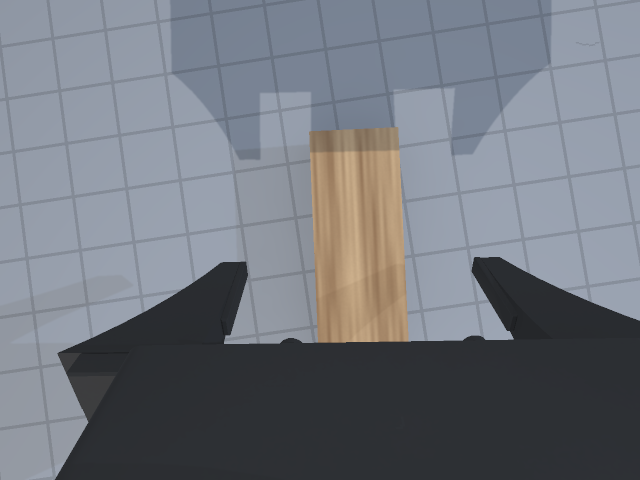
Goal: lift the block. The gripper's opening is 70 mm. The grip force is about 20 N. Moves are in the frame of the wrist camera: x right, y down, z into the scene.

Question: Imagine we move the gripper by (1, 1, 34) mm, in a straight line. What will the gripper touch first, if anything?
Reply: The table

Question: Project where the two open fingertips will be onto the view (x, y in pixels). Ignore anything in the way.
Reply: (264, 264) and (441, 261)

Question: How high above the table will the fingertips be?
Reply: -7 mm

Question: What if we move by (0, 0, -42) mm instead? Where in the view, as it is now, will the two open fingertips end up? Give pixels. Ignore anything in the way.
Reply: (212, 281) and (547, 275)

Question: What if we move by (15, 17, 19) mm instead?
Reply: (297, 310) and (493, 307)

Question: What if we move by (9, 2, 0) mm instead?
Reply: (276, 272) and (501, 268)
